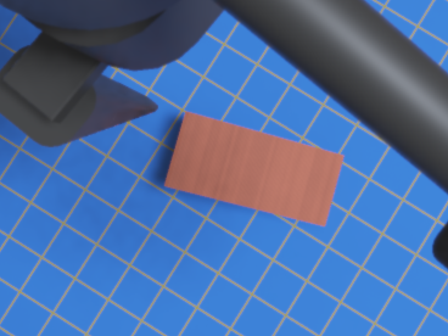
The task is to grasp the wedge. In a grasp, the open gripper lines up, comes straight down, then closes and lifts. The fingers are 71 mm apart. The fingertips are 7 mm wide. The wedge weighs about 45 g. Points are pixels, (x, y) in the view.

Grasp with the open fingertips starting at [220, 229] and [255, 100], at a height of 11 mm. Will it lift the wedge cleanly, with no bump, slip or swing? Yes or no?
Yes
